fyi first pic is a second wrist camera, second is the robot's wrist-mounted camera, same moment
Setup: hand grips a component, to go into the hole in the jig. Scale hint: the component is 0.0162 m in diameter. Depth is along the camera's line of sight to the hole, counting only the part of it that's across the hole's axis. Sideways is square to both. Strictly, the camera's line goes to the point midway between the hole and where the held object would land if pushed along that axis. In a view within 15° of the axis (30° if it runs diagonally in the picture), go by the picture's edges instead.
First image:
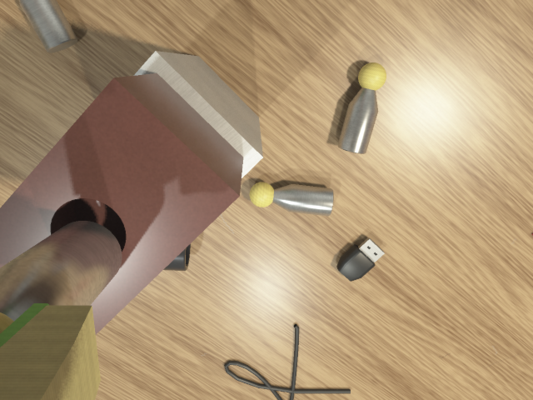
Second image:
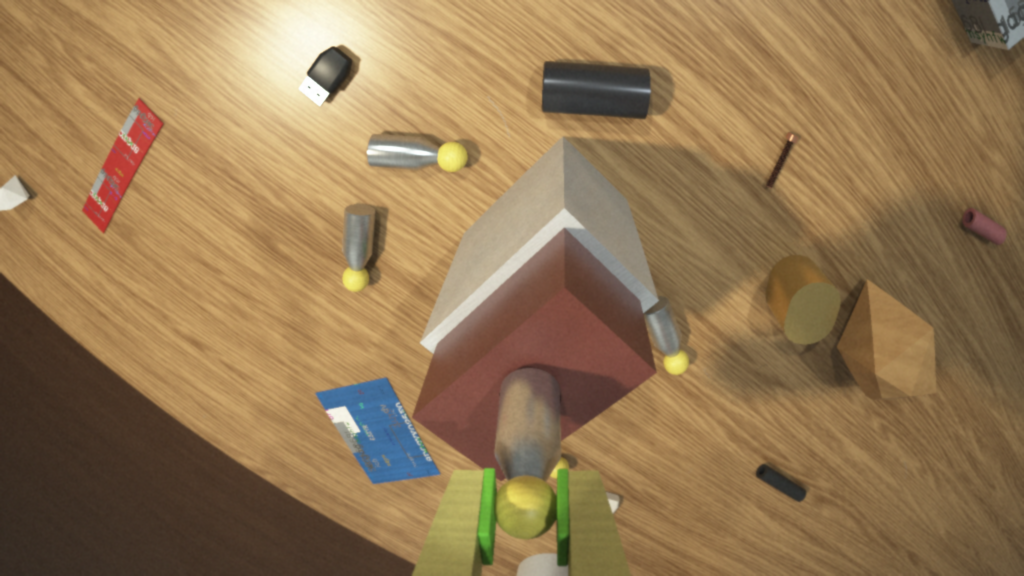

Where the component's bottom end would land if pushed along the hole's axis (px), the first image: [90, 250]
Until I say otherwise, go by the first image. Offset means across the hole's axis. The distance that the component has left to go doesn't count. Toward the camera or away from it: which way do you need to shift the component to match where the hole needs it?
Toward
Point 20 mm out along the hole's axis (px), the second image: [525, 447]
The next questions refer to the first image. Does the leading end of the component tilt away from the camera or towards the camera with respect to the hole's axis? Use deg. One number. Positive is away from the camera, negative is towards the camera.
2
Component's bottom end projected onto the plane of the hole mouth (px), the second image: [530, 386]
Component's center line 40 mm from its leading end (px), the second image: [525, 507]
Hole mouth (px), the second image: [530, 398]
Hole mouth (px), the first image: [88, 233]
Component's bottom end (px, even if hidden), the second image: [530, 389]
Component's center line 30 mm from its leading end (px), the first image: [9, 322]
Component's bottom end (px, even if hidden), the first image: [87, 253]
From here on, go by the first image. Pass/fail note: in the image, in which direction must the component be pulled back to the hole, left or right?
Left
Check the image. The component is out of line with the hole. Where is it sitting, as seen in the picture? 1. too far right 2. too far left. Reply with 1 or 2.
1
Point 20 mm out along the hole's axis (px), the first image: [47, 275]
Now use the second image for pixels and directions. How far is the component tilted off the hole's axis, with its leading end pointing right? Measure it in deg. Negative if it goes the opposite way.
-2
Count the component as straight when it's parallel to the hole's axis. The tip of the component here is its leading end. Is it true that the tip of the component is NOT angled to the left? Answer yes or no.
no
